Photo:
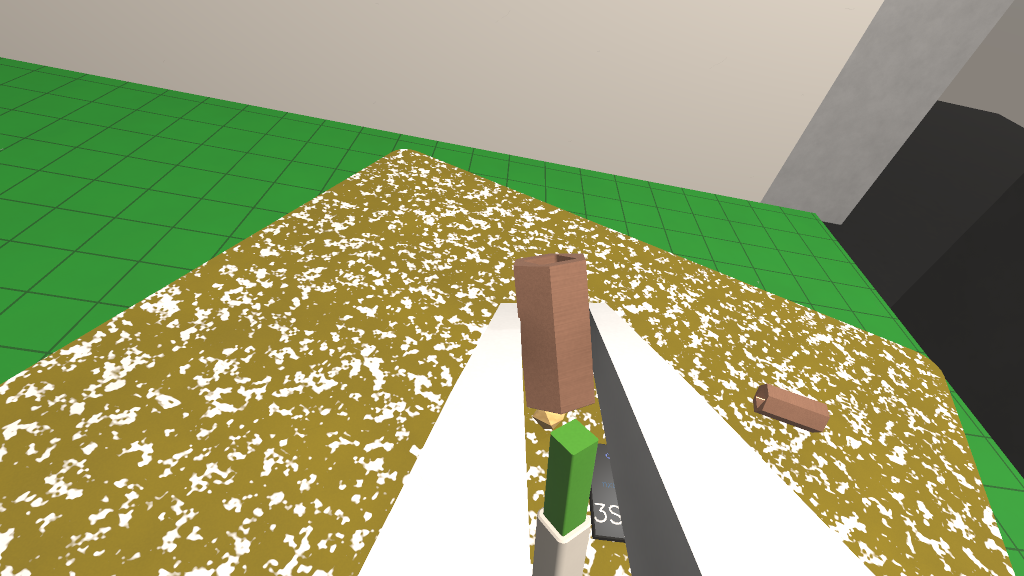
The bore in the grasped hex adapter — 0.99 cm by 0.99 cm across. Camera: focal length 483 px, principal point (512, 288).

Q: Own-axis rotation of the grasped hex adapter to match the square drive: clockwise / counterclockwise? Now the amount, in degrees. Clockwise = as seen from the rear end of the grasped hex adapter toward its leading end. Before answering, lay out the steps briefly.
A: Across its leading end, its midline runs from (529, 407) to (589, 387)
Matched to the square drive, that would run from (532, 409) to (586, 386)
So it's rolled about 9° clockwise
Answer: Counterclockwise, 9°
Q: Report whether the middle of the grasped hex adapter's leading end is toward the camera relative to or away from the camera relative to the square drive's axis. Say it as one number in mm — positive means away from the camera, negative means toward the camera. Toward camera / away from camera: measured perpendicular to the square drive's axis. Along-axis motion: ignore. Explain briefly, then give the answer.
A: Leading end at (560, 397), square drive at (574, 436)
Gap along the axis ≈ 12.0 mm
Pushed straight on, it lands at (556, 430)
Its miss has a component of 2.6 px away from the camera
Scale that way ≈ 2.74 px/mm
Offset = 2.6 / 2.74 = 0.9 mm
Answer: 0.9
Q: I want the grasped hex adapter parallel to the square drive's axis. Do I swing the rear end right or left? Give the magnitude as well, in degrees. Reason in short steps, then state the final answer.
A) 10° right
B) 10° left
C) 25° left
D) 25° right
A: Leading end at (560, 397)
30 mm back along its center line: (551, 284)
If it were straight, that would be at (570, 297)
The difference has a component of 21.7 px left
At about 4.22 px/mm, that's 21.7 / 4.22 = 5.1 mm
Its rear end leans asin(5.1 / 30) = 10° that way, so its leading end points right
Answer: A
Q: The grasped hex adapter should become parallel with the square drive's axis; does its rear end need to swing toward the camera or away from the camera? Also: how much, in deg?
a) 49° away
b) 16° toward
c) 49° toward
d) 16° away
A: b
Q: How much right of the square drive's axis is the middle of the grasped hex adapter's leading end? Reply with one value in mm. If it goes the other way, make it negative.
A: -4.8
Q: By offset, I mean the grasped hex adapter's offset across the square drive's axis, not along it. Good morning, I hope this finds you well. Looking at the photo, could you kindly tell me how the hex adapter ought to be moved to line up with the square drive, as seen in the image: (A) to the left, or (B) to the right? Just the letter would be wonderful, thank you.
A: B
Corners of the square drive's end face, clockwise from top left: (549, 432), (575, 418), (599, 439), (573, 455)
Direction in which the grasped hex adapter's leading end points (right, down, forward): [0.09, 0.97, 0.21]
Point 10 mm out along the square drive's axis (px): (577, 408)
